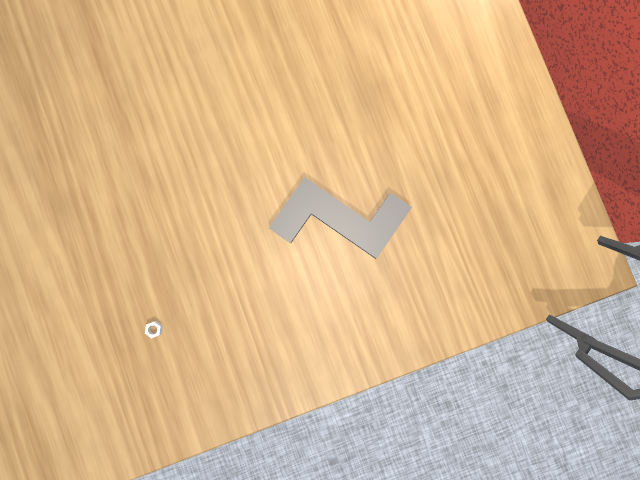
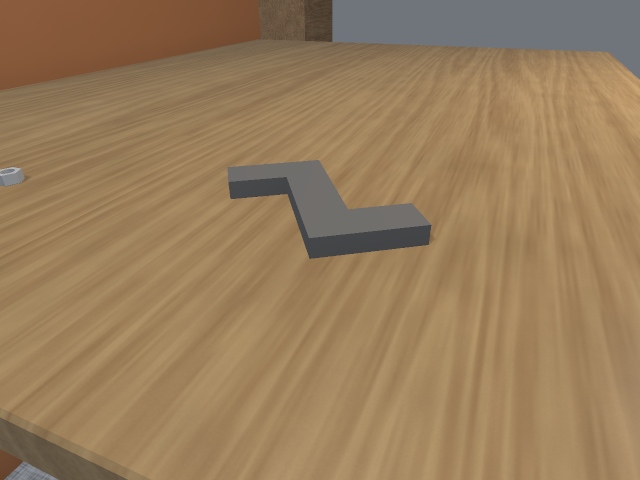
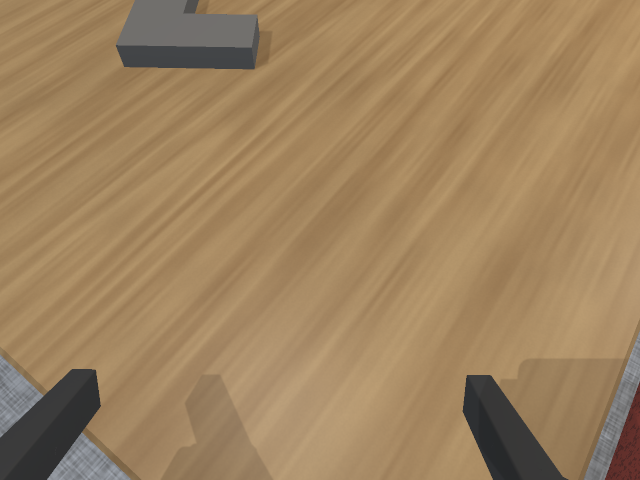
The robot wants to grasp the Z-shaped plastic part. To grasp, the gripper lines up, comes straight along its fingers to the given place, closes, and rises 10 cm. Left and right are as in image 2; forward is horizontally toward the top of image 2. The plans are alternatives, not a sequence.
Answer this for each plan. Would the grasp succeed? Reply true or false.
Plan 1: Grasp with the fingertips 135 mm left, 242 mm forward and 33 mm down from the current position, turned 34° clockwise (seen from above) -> false
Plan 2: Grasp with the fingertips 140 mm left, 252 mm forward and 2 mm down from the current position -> false
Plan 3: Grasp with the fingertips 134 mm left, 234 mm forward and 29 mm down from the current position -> true
